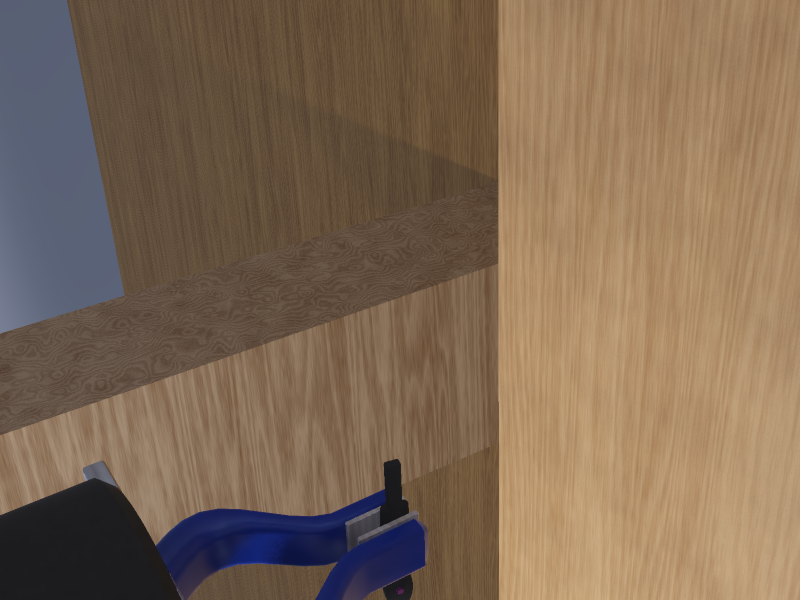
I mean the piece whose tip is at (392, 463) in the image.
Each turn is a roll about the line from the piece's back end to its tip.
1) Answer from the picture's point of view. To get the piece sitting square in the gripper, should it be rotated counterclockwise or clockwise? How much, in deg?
12 degrees counterclockwise

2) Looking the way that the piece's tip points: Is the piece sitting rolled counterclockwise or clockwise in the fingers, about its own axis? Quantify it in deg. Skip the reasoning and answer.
12 degrees counterclockwise
